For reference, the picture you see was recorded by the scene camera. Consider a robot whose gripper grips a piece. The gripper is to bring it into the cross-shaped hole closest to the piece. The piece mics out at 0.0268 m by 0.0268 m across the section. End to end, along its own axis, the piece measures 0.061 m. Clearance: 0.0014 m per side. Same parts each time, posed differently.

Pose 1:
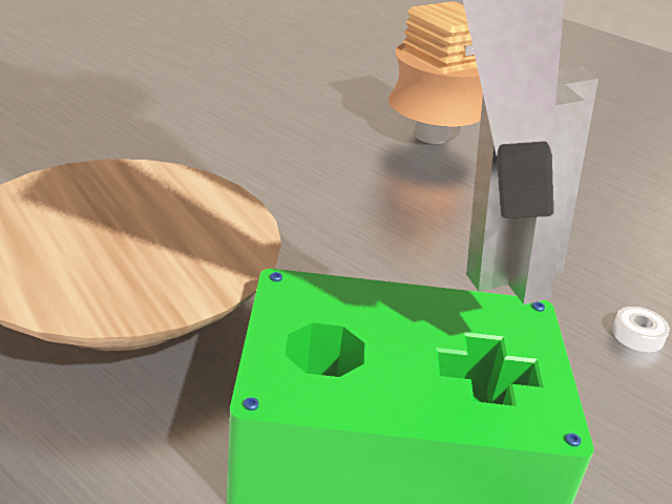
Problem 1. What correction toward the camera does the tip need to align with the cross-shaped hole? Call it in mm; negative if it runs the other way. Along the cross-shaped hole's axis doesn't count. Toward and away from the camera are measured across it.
11
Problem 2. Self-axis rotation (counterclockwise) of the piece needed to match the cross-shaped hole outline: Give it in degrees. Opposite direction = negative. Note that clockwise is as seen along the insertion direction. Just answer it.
-20
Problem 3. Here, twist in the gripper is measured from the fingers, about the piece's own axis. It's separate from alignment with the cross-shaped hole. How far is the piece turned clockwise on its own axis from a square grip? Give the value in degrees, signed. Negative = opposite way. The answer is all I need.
-29
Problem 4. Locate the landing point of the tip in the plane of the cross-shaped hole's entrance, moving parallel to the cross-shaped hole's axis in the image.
(494, 346)

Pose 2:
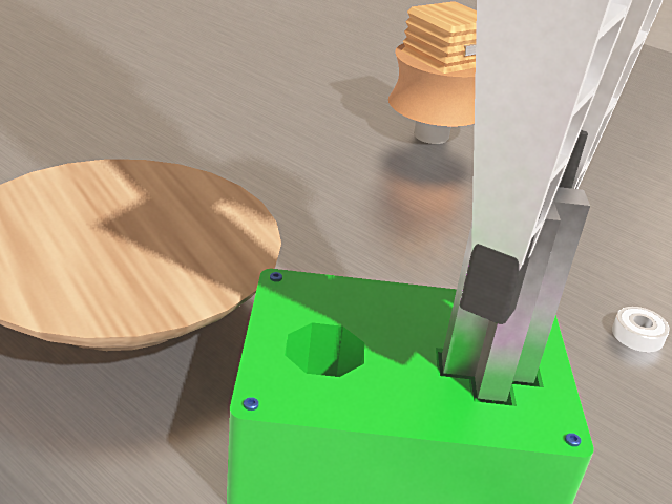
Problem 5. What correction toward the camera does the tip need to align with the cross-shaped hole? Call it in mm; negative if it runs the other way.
-1
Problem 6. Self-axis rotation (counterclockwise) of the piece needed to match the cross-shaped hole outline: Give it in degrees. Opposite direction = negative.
0
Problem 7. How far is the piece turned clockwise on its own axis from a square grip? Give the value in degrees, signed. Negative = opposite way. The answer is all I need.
-28
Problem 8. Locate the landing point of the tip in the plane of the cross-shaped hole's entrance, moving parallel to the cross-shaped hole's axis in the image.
(487, 369)

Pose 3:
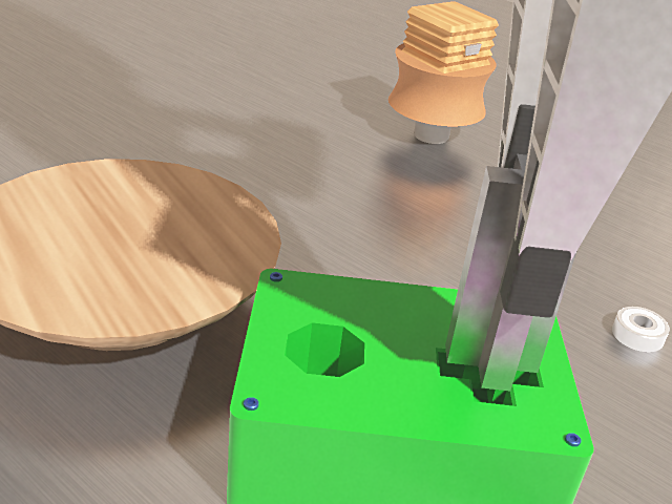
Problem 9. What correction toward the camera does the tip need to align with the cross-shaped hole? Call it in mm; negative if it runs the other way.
0
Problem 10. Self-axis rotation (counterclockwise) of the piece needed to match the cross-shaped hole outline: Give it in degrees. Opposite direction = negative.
0
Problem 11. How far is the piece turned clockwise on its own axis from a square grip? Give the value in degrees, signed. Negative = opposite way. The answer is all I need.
0
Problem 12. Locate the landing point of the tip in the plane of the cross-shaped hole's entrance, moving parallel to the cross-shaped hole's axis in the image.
(488, 367)

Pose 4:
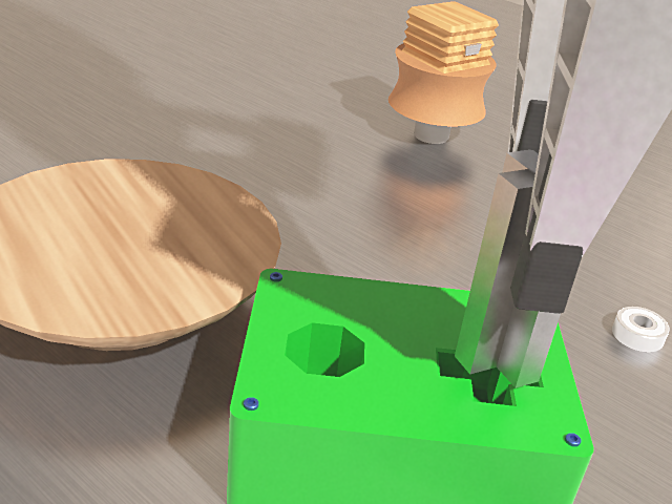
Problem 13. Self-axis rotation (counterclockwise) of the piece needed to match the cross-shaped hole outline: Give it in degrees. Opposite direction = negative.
-29
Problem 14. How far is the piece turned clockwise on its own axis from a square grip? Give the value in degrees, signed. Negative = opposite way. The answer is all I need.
-29
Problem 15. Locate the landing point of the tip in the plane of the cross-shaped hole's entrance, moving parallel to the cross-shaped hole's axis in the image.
(496, 368)

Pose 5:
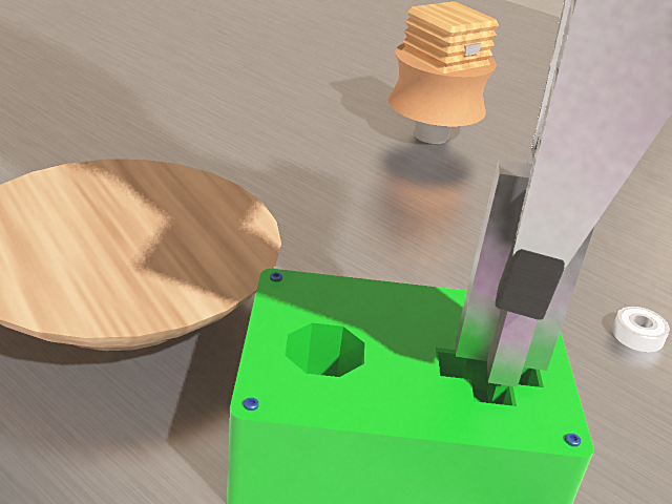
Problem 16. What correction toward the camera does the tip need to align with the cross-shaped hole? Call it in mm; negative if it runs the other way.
1
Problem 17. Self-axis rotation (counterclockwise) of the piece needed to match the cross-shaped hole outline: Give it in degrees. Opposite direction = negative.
4
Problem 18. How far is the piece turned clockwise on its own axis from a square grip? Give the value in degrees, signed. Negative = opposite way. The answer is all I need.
-8
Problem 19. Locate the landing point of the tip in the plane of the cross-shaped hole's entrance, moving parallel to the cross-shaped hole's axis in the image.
(496, 367)

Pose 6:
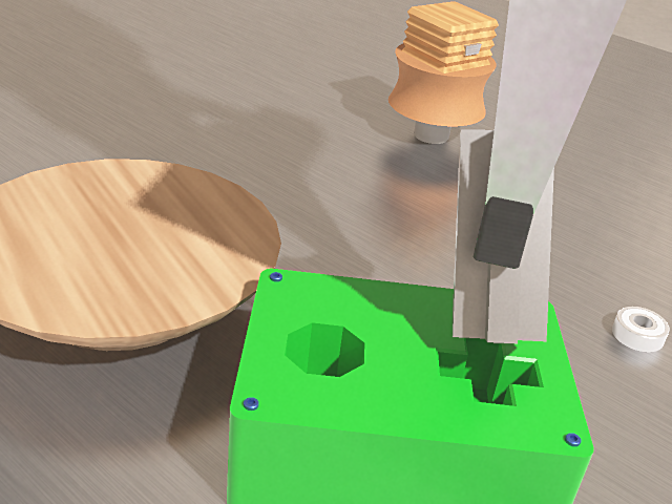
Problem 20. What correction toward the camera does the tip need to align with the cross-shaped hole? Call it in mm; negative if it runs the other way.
3
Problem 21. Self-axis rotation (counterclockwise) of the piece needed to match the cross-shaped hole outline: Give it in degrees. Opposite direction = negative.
5
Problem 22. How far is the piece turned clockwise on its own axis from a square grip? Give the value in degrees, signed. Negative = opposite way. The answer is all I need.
-9
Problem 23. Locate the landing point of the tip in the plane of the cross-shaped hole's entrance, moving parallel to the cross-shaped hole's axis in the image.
(491, 361)

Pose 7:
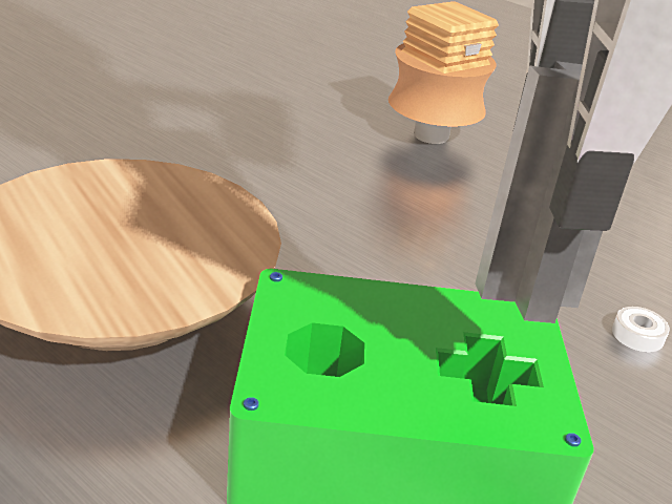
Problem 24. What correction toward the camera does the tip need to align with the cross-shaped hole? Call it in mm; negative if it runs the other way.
-5
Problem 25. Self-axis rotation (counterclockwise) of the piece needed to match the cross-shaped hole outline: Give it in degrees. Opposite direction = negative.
-5
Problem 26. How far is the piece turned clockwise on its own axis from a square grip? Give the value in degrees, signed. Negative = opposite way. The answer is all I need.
0
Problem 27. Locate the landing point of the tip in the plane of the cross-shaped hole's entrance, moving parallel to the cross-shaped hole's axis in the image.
(501, 381)
